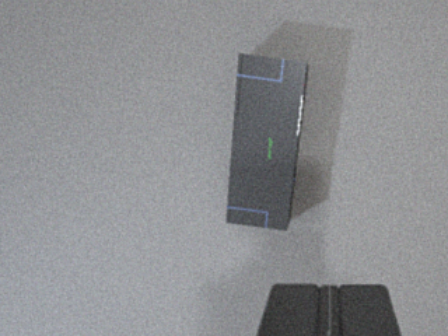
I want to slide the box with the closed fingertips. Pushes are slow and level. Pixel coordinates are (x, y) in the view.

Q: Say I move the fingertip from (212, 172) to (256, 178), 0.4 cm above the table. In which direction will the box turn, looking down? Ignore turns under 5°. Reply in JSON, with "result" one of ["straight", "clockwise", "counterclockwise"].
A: {"result": "counterclockwise"}
